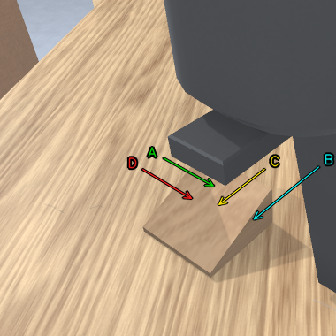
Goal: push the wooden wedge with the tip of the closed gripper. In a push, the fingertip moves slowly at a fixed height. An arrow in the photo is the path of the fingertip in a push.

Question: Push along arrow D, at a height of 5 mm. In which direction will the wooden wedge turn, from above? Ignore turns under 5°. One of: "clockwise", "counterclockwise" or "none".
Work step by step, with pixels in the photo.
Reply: The push goes from (142, 169) to (191, 198).
In the photo, it goes mostly right.
The center of mass is at (215, 209).
The push's line passes through the center of mass.
Pushing right, through the center of mass, slides it with almost no turn.
Answer: none
